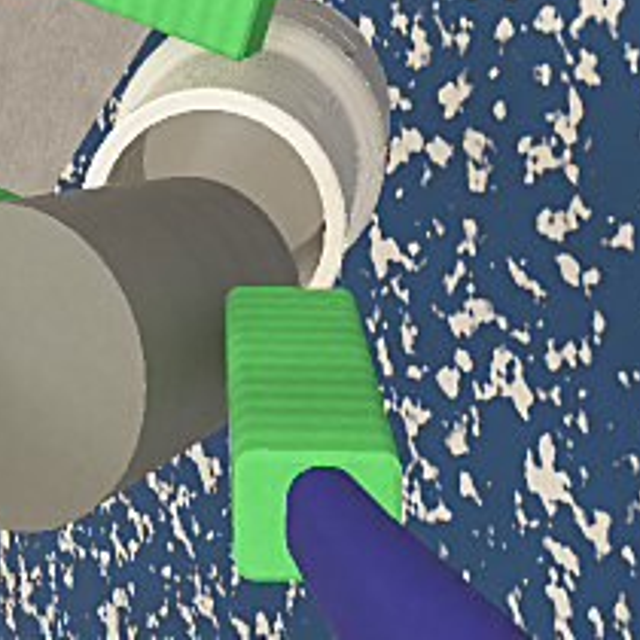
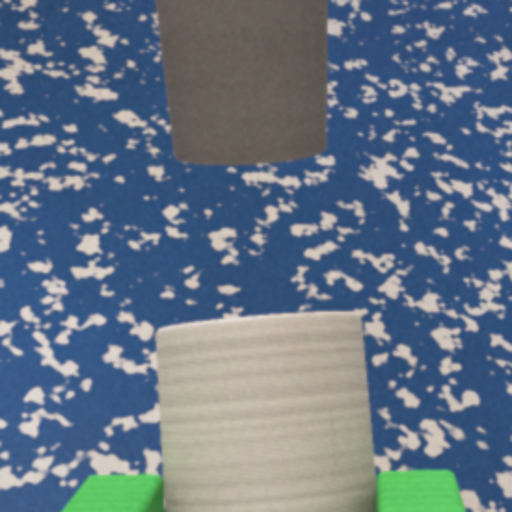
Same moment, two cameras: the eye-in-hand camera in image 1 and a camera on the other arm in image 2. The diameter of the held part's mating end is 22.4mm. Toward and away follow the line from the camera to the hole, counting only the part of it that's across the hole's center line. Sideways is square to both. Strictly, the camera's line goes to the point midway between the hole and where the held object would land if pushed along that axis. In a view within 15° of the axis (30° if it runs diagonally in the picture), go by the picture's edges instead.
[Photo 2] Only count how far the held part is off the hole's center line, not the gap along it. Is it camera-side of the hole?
No.
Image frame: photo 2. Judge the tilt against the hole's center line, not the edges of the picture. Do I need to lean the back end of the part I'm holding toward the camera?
No.
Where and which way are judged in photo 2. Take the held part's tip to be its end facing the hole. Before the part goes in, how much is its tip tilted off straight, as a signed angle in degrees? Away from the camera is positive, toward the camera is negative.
+21.5°
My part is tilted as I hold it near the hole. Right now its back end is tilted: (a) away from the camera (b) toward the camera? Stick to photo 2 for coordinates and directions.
b
